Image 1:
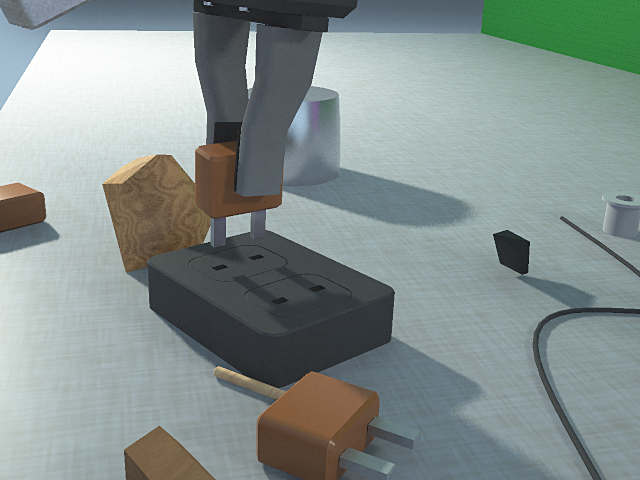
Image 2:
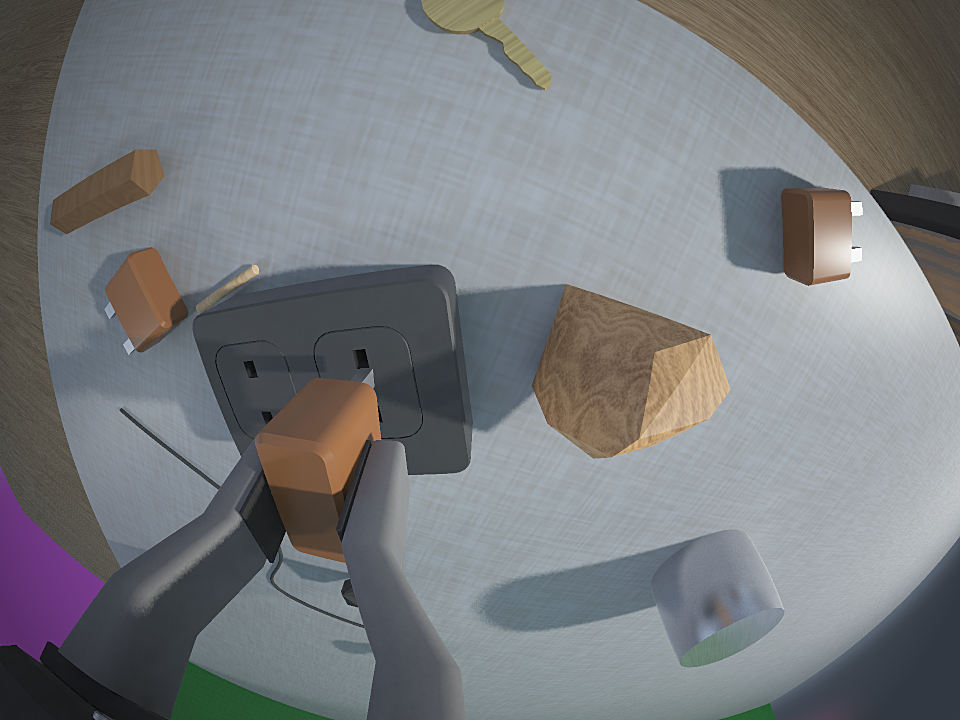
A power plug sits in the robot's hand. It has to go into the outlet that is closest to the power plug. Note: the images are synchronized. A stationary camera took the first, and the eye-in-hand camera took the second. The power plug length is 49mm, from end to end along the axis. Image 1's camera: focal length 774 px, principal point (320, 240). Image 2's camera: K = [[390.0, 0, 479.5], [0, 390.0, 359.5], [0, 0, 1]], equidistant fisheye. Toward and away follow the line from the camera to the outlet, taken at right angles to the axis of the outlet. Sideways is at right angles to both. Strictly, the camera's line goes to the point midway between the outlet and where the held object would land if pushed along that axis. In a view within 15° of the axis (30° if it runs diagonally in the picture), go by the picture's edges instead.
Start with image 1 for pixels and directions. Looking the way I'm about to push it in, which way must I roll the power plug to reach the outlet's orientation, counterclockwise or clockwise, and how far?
Counterclockwise, 7.5°.
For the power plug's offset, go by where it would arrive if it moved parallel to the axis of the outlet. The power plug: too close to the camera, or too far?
Too far
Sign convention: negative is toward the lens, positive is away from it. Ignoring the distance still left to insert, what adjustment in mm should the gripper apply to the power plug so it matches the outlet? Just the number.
-4.1
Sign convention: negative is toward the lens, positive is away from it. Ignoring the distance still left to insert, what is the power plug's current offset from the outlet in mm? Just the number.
4.1
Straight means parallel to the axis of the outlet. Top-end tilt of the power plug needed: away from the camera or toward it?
The top end needs tilting 4.4° away from the camera.
